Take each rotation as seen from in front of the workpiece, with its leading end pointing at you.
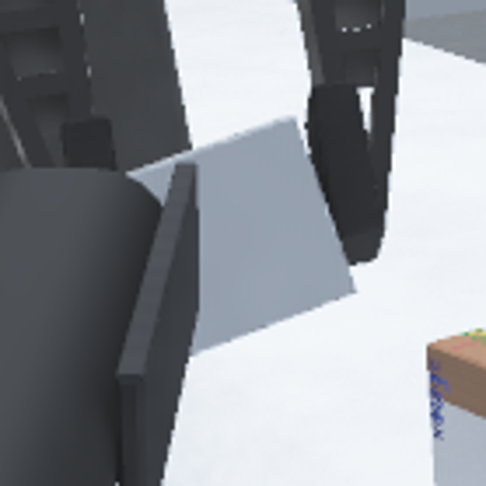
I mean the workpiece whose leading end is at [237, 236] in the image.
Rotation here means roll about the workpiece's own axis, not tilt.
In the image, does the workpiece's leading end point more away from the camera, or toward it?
Toward
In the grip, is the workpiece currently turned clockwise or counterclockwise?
Counterclockwise
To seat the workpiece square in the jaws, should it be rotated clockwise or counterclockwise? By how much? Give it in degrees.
Clockwise, 12°
